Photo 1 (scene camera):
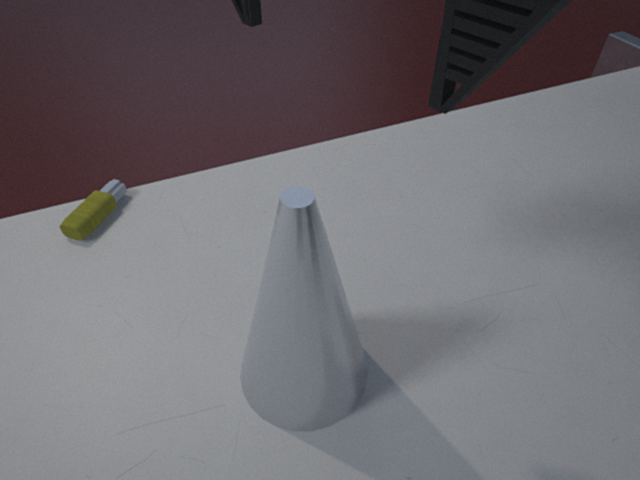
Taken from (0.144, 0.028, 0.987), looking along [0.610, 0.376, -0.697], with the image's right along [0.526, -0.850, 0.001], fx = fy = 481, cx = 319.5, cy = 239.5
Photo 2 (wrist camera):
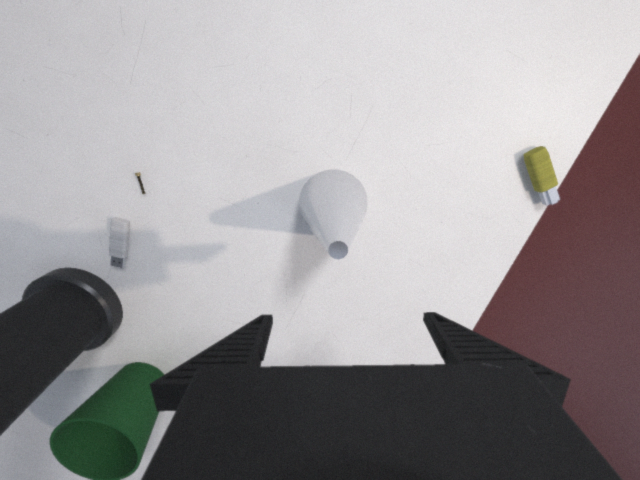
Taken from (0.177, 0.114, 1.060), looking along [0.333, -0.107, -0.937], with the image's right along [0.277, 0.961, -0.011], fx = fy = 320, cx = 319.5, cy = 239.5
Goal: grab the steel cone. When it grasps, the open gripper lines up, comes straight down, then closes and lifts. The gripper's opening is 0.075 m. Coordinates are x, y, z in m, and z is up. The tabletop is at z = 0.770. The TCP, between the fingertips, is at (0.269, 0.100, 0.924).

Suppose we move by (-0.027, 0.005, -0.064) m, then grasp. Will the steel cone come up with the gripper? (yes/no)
no

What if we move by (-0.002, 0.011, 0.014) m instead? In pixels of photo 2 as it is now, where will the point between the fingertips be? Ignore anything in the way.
(373, 325)

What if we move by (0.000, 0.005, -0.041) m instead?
(350, 277)

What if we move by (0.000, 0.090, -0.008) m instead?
(523, 265)

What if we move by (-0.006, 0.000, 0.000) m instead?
(344, 306)

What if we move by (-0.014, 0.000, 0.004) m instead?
(340, 297)

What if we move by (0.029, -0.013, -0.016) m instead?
(335, 346)

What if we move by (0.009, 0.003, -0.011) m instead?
(355, 318)

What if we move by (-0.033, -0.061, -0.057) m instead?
(238, 246)
